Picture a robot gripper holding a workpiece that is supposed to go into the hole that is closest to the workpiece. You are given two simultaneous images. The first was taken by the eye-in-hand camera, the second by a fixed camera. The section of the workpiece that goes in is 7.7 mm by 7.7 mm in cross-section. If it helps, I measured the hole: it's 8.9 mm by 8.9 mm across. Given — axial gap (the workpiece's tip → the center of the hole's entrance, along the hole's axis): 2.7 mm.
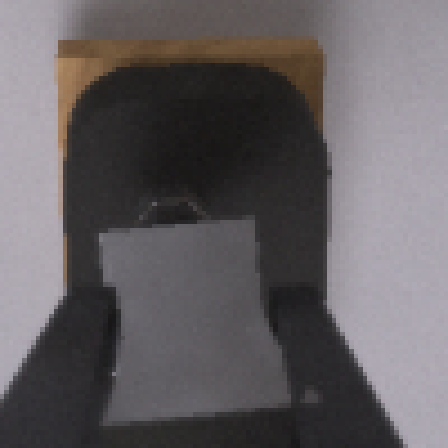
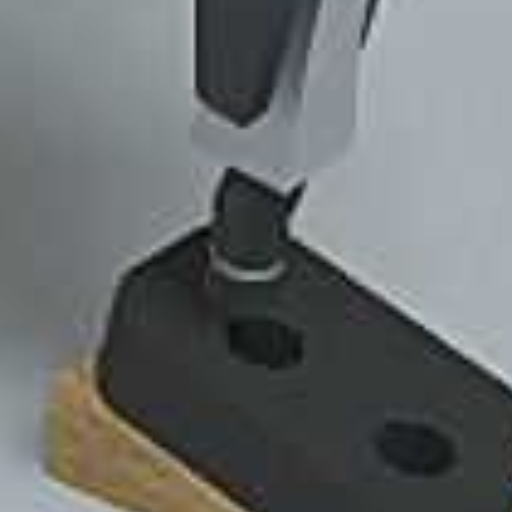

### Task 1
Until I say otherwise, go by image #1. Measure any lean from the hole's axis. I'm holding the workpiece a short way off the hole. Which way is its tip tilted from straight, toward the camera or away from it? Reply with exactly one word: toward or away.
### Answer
away
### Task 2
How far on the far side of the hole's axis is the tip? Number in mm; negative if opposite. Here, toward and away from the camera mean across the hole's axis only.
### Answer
-4.8
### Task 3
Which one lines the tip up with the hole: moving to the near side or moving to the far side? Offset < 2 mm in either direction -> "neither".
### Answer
Far side
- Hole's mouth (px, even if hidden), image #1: [169, 248]
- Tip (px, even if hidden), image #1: [169, 218]
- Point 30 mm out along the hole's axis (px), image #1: [181, 392]
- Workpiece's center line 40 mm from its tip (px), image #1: [198, 386]
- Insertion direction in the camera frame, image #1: [-0.06, -0.31, 0.95]
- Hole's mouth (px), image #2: [265, 340]
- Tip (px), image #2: [237, 299]
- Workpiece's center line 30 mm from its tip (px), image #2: [284, 74]
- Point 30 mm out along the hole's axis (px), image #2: [327, 130]
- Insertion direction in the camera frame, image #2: [-0.22, 0.76, 0.61]
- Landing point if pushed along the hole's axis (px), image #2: [232, 317]
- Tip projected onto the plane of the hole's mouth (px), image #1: [168, 208]
